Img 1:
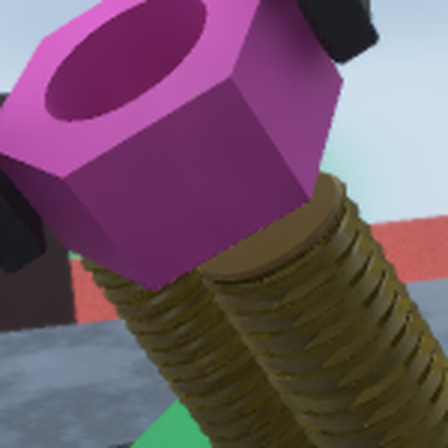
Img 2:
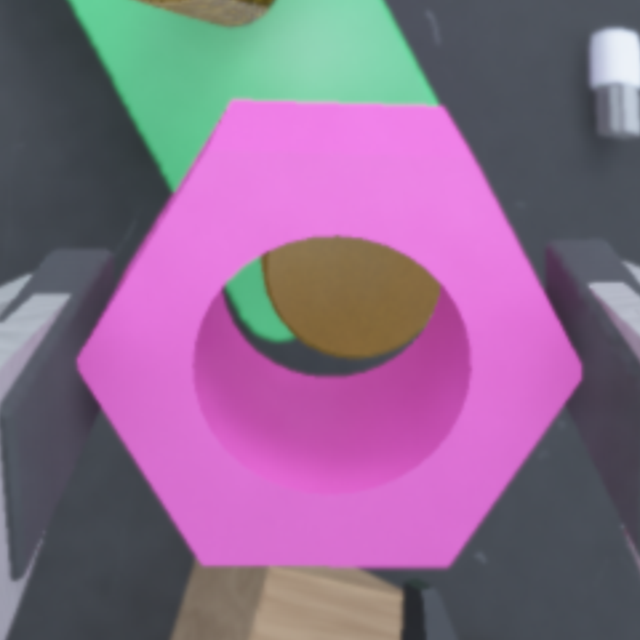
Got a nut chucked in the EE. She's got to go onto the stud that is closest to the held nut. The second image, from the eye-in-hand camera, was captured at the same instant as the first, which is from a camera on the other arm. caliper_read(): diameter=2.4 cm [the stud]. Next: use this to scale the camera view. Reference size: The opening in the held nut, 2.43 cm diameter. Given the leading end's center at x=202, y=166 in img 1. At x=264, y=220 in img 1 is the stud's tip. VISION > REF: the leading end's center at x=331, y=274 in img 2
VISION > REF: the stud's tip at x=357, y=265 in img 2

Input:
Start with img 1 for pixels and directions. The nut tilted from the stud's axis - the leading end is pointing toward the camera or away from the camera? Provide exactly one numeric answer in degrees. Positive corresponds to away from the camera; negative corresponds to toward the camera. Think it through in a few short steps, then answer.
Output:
Leading end at x=202, y=166
20 mm back along its center line: x=125, y=57
If it were straight, that would be at x=124, y=47
The difference has a component of 6.7 px toward the camera
At about 2.14 px/mm, that's 6.7 / 2.14 = 3.1 mm
Its rear end leans asin(3.1 / 20) = 9° that way, so its leading end points away from the camera
So: +9
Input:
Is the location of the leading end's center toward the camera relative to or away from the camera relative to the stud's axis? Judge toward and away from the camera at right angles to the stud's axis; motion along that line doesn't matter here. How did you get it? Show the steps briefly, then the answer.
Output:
Img 1: leading end at x=202, y=166, stud at x=264, y=220
Img 2: leading end at x=331, y=274, stud at x=357, y=265
Let g be the gap along the axis, d the offset away from img 1's camera, and s the offset to the right in img 1
s ≈ -3.3 mm
In img 1 it looks 10.6 mm out along the axis: 0.89 g + 0.46 d + 0.01 s = 10.6
In img 2 it looks 0.3 mm out along the axis: 0.23 g - 0.96 d + 0.13 s = 0.3
Solving: g = 11.0 mm, d = 1.9 mm
So: Away
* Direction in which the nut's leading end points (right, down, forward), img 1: [0.52, 0.71, 0.47]
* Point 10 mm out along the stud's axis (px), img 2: x=362, y=287
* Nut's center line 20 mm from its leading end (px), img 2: x=332, y=365
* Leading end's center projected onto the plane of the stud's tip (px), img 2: x=329, y=253
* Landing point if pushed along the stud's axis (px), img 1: x=241, y=227
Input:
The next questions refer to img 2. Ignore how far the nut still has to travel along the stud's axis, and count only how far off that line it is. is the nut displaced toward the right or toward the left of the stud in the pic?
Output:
toward the left
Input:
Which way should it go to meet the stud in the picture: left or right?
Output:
Right
